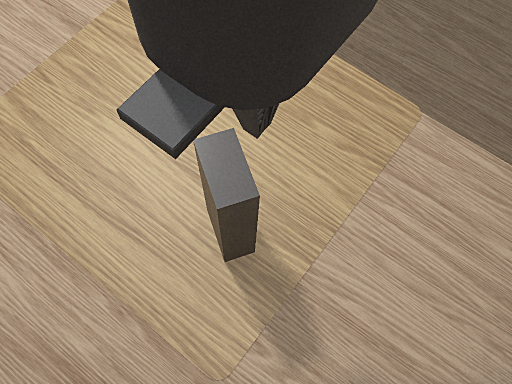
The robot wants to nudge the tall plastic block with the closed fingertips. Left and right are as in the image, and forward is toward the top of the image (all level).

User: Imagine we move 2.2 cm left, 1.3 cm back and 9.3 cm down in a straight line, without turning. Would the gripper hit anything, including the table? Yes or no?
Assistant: Yes
